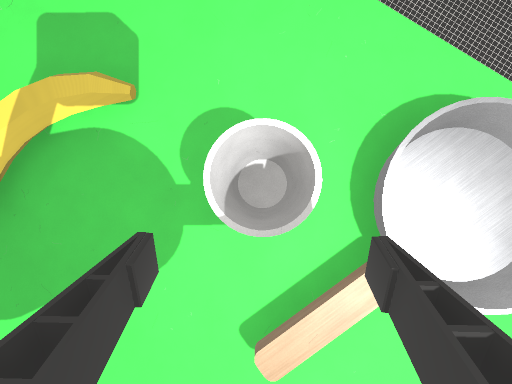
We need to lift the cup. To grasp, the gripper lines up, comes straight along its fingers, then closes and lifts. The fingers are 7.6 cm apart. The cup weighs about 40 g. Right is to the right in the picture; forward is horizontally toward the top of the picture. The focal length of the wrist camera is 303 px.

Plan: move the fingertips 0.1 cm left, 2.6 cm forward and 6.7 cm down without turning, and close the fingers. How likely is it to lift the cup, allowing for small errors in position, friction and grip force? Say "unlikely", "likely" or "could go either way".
likely

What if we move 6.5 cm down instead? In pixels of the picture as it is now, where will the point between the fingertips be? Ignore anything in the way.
(261, 233)

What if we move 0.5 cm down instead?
(261, 252)

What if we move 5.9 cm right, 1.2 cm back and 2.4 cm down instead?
(396, 272)

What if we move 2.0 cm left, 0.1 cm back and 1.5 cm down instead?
(212, 250)
